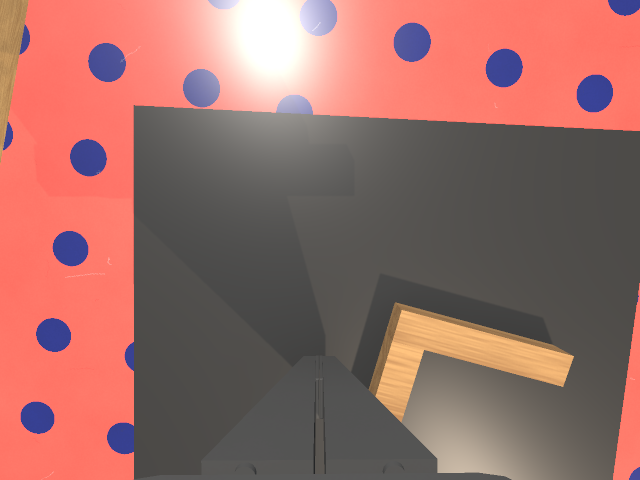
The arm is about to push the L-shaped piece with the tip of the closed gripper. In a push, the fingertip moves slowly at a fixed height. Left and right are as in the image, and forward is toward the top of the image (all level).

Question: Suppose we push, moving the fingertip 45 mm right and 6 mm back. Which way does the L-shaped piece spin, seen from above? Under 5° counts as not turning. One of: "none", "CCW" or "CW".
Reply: CCW

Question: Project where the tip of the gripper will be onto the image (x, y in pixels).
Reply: (414, 384)

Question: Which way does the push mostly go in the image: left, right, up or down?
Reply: right

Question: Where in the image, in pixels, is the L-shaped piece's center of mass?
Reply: (444, 359)

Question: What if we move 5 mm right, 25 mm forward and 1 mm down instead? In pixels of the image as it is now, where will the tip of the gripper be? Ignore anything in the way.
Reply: (330, 321)

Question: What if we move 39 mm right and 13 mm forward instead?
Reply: (401, 346)
